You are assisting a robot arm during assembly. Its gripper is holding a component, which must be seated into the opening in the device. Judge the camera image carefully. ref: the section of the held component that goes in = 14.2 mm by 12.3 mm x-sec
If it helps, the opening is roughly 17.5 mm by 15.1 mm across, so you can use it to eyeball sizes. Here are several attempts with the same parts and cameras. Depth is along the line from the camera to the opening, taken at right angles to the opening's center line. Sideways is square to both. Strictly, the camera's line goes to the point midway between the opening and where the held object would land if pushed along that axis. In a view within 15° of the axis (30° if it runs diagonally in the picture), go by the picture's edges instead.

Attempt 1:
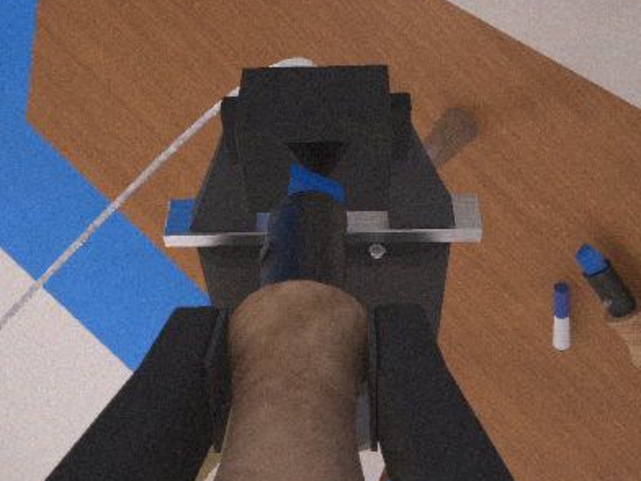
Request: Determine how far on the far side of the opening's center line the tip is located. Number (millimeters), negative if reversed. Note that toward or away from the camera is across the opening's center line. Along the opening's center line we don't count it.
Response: 0
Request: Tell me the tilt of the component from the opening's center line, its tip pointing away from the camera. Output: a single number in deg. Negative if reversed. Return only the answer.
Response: 7.2
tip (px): (310, 186)

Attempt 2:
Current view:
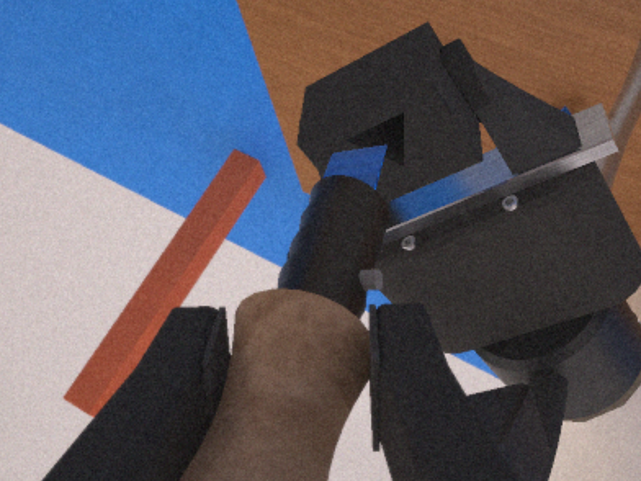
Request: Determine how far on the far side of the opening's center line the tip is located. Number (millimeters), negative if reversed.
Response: -6
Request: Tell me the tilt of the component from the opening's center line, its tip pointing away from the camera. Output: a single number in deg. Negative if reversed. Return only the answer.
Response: -1.6
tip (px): (365, 161)

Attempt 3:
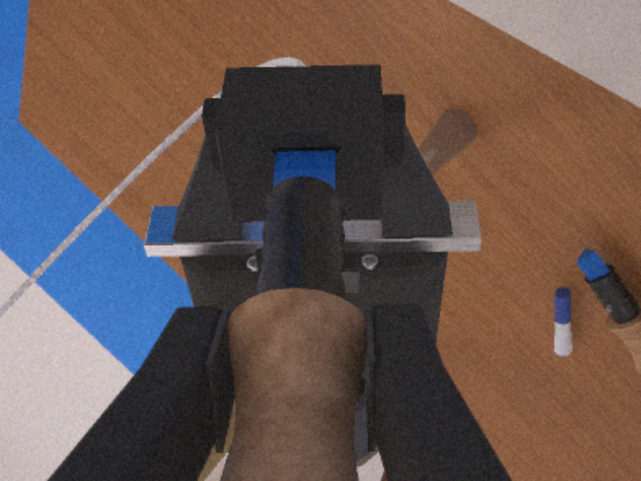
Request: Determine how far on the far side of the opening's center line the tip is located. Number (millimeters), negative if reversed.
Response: 0
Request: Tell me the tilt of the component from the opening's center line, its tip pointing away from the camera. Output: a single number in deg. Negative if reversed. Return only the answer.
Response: 0.0
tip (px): (306, 164)

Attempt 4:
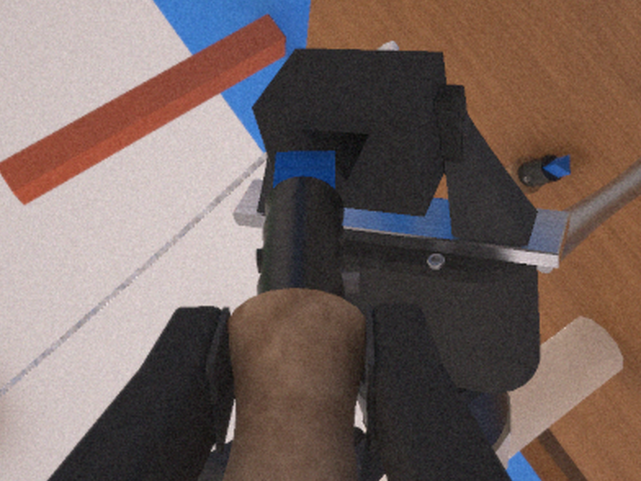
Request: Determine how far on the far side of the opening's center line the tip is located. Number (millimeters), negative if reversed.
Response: 7
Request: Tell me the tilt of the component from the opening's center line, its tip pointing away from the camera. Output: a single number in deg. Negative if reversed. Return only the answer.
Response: 11.7
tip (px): (306, 164)

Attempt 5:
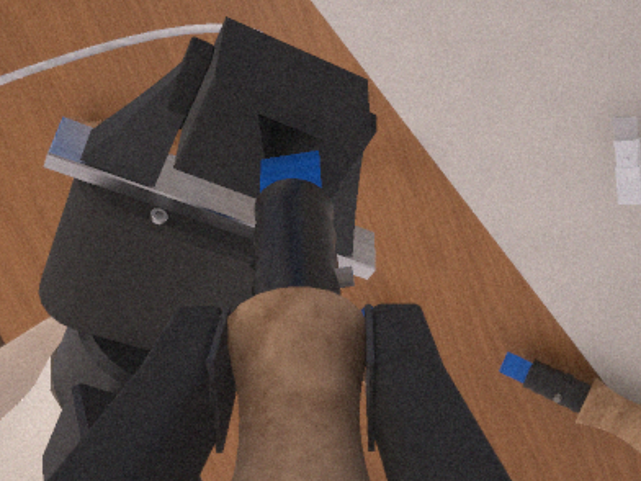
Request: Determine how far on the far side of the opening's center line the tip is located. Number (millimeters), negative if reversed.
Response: 5
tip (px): (293, 167)

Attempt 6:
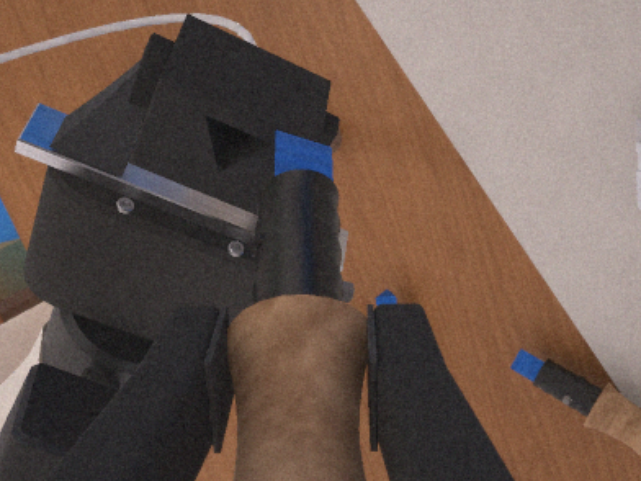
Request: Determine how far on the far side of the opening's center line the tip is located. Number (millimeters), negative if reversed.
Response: -5
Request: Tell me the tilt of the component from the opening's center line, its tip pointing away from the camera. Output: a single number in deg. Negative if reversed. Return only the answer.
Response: -1.8
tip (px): (297, 150)

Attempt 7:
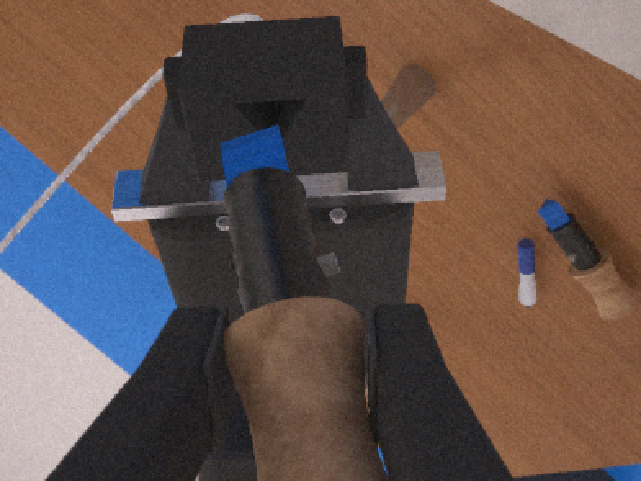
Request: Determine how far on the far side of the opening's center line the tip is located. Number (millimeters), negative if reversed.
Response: 0
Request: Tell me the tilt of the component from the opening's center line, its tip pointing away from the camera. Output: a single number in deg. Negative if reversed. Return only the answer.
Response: -4.7
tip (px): (254, 145)
